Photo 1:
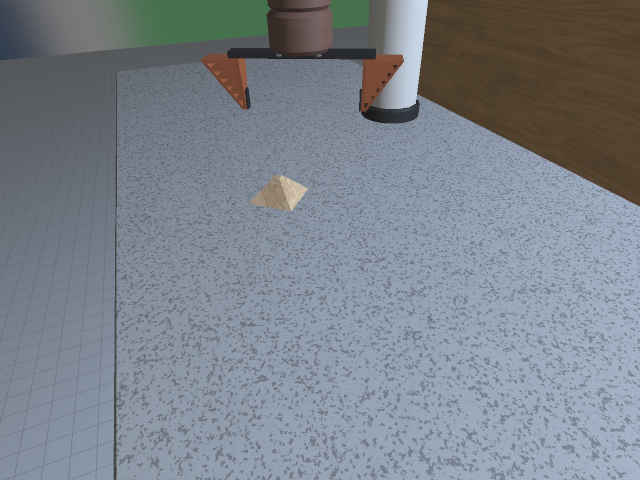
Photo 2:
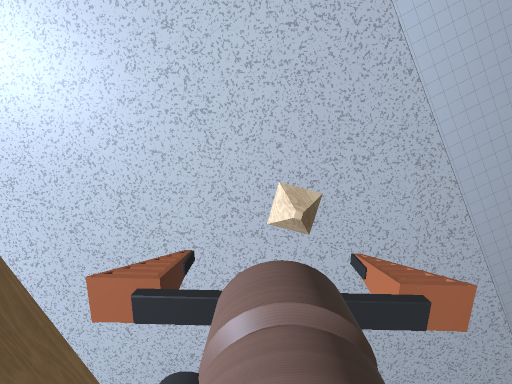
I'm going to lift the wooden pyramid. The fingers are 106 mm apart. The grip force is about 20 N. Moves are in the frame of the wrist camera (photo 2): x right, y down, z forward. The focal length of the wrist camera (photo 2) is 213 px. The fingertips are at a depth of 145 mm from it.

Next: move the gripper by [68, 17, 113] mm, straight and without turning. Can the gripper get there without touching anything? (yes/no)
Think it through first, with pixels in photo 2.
Path of the gripper's tip: [272, 256] to [321, 242]
Height above the table: 93 mm to -16 mm
After 114 mm, a finger hits the table at [364, 242].
Answer: no

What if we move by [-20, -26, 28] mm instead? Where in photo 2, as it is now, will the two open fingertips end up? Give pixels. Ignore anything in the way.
[179, 213] and [310, 216]

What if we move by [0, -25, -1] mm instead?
[194, 218] and [350, 221]

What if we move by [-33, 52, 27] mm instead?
[164, 309] and [295, 312]
